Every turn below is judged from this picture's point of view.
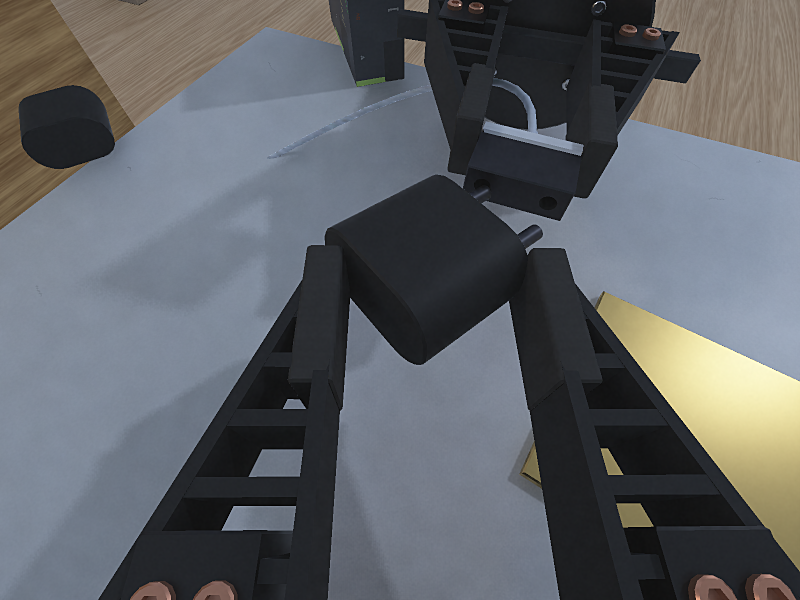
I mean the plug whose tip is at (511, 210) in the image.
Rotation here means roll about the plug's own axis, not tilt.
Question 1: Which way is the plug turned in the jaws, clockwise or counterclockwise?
Clockwise

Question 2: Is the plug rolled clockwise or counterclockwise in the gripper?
Clockwise
